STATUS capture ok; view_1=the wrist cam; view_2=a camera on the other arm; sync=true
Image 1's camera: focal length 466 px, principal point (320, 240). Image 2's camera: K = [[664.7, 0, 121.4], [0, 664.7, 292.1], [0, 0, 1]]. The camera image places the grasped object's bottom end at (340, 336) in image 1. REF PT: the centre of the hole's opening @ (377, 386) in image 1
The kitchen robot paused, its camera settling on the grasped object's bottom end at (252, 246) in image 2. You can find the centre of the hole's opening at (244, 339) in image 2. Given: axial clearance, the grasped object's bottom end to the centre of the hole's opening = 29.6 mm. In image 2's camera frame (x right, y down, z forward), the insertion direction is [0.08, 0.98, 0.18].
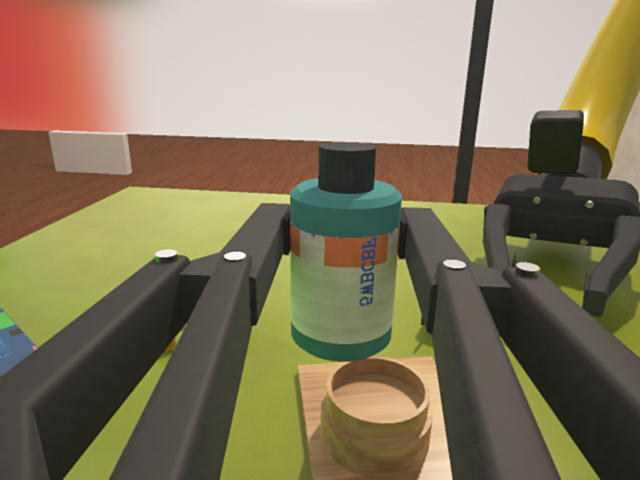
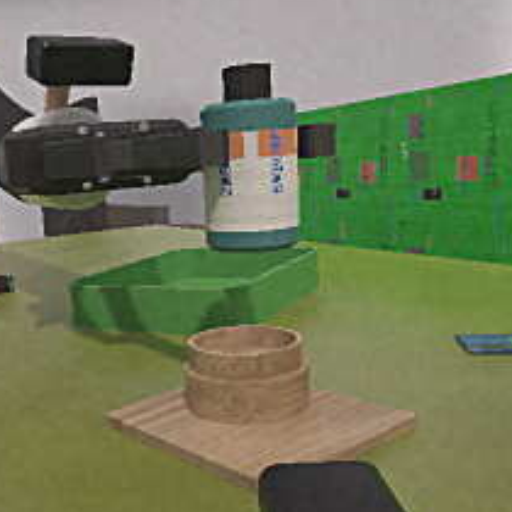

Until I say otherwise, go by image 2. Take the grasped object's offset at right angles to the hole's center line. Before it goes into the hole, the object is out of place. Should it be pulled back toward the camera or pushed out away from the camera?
Pulled back

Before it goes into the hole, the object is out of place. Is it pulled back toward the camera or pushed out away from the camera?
Pushed out

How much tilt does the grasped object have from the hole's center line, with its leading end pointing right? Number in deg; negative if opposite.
-1

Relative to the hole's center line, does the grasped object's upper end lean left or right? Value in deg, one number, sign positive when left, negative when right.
-1

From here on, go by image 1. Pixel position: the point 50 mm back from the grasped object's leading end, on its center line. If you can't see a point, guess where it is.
(345, 189)

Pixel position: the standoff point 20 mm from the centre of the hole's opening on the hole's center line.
(380, 341)

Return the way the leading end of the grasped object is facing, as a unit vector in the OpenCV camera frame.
[-0.02, 0.94, 0.34]

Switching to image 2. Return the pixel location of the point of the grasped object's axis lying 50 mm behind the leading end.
(247, 104)

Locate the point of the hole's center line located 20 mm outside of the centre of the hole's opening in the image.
(241, 282)

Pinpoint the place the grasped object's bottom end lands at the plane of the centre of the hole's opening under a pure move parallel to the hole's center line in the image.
(256, 325)

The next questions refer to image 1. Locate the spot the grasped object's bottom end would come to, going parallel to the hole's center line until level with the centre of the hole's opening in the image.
(338, 408)

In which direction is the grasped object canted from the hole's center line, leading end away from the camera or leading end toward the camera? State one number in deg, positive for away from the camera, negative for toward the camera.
-1

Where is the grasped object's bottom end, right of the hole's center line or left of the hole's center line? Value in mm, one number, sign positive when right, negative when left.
-14.0
